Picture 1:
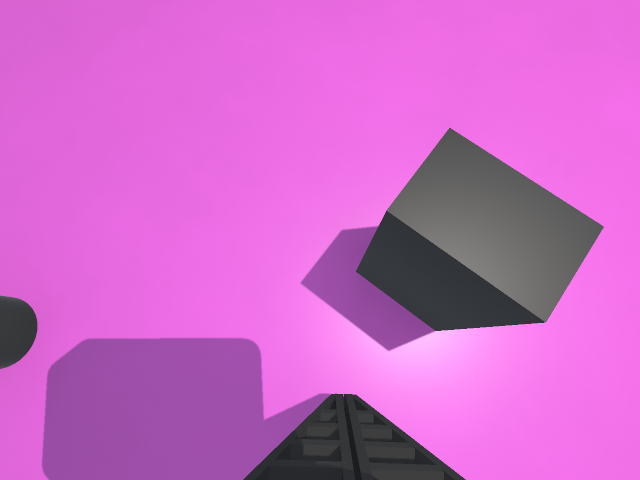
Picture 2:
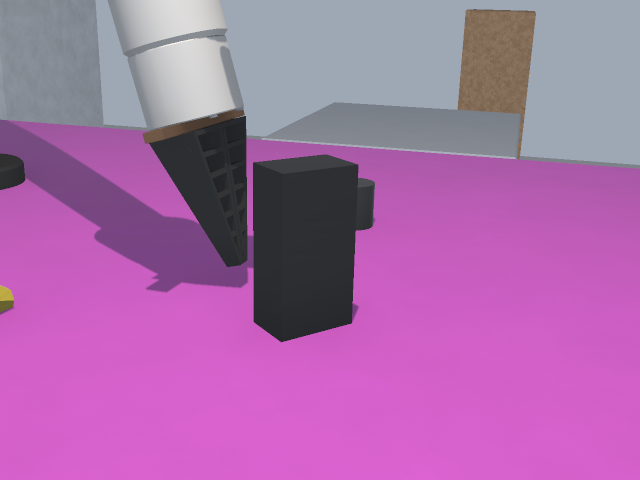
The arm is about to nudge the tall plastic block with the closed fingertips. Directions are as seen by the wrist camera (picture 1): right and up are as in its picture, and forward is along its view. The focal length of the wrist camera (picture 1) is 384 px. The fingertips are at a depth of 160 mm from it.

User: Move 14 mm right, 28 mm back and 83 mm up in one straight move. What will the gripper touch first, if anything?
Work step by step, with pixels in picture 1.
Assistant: Path of the gripper's tip: [343, 405] to [390, 198]
Height above the table: 16 mm to 64 mm
After 56 mm, a finger hits the tall plastic block at [473, 271].
Answer: The tall plastic block

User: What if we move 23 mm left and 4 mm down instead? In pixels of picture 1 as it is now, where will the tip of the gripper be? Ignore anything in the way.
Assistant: [289, 415]

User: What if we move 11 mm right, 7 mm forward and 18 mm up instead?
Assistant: [367, 356]

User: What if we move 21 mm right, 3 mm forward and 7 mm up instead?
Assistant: [392, 386]
